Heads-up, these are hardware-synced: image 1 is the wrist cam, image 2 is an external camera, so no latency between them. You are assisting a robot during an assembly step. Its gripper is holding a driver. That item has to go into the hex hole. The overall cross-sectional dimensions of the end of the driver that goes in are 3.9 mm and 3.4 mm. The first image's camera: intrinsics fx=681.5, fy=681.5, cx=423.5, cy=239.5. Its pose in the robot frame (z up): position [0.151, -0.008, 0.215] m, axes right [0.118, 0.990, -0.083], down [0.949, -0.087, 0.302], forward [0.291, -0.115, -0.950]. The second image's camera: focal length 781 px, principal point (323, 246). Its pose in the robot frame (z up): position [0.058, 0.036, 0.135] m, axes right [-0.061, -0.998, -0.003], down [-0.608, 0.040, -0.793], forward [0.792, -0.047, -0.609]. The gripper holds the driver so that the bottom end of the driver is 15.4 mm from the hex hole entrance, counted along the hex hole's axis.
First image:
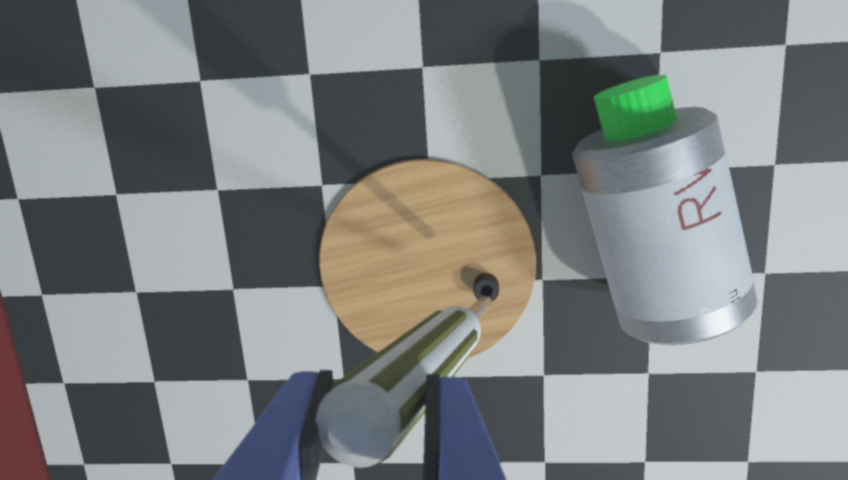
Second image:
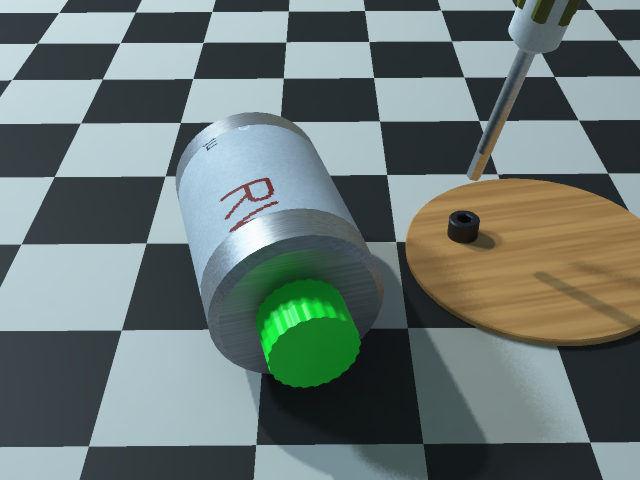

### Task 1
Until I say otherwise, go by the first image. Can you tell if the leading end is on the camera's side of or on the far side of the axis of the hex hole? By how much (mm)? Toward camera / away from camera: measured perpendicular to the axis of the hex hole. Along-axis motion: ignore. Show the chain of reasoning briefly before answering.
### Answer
The first image: leading end at (485, 302), hex hole at (486, 291)
The second image: leading end at (473, 176), hex hole at (464, 218)
Let g be the gap along the axis, d the offset away from the first image's camera, and s the offset to the right in the first image
s ≈ -0.3 mm
In the first image it looks 3.3 mm out along the axis: 0.37 g + 0.93 d = 3.3
In the second image it looks 11.2 mm out along the axis: 0.82 g + 0.56 d - 0.11 s = 11.2
Solving: g = 15.4 mm, d = -2.6 mm
=> camera's side, 2.6 mm

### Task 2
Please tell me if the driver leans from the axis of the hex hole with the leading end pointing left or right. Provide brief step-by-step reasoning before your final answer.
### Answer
Leading end at (485, 302)
50 mm back along its center line: (452, 333)
If it were straight, that would be at (486, 385)
The difference has a component of 32.8 px left
At about 4.31 px/mm, that's 32.8 / 4.31 = 7.6 mm
Its tail end leans asin(7.6 / 50) = 9° that way, so its leading end points right
=> right

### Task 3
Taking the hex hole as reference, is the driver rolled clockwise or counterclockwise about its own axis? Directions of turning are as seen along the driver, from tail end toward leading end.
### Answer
clockwise

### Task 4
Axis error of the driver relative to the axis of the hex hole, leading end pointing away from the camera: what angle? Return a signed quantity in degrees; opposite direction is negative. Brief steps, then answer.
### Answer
Leading end at (485, 302)
50 mm back along its center line: (452, 333)
If it were straight, that would be at (486, 385)
The difference has a component of 47.4 px towards the camera
At about 3.88 px/mm, that's 47.4 / 3.88 = 12.2 mm
Its tail end leans asin(12.2 / 50) = 14° that way, so its leading end points away from the camera
=> +14
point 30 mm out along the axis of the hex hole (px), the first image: (486, 330)
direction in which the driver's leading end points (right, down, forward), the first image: [0.24, -0.06, 0.97]
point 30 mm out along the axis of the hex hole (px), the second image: (477, 122)
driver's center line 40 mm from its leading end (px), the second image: (525, 55)
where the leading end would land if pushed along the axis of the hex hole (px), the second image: (466, 223)
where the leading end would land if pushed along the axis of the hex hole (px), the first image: (485, 283)

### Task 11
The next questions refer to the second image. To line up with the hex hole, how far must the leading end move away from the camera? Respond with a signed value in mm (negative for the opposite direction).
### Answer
+2.6

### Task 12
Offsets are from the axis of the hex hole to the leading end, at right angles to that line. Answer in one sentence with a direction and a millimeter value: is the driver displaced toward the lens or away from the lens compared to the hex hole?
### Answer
It is displaced 2.6 mm toward the lens.
